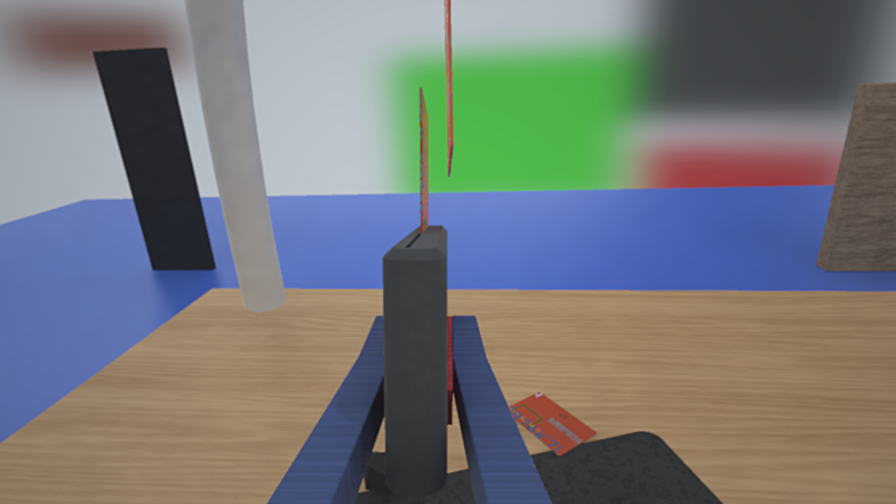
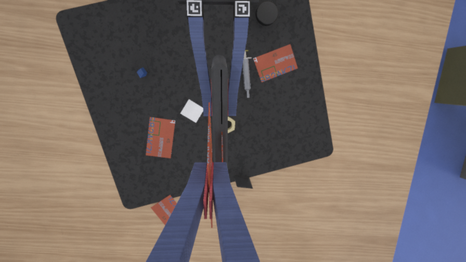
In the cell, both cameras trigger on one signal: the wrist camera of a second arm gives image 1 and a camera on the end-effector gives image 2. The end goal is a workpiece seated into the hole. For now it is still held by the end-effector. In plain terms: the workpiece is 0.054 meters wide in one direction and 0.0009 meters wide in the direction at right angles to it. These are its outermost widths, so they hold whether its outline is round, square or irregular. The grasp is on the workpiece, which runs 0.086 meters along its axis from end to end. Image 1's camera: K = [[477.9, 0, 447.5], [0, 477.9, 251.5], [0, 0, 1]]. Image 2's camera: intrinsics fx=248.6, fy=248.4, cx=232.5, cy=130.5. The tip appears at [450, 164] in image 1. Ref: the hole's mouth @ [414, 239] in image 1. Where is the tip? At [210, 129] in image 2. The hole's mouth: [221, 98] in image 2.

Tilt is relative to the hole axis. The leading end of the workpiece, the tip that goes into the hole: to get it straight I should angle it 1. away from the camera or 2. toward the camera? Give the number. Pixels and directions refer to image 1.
1

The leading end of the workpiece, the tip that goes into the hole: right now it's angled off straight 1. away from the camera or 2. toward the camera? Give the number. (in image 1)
2

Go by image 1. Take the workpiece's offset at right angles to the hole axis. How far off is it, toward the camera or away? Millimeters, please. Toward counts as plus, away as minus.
-22 mm

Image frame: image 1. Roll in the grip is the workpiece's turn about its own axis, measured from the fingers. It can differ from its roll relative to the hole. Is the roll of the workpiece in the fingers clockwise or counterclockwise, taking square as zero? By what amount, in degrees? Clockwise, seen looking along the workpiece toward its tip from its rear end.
counterclockwise, 1°

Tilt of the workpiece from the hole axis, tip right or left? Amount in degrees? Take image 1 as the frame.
right, 1°

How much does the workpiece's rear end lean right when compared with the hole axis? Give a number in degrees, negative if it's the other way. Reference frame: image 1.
-1
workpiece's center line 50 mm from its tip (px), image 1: [447, 14]
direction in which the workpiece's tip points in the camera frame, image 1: [0.02, 1.00, 0.00]
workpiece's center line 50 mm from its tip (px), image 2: [210, 163]
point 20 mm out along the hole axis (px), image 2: [221, 104]
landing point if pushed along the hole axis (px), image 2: [211, 119]
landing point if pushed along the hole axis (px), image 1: [450, 234]
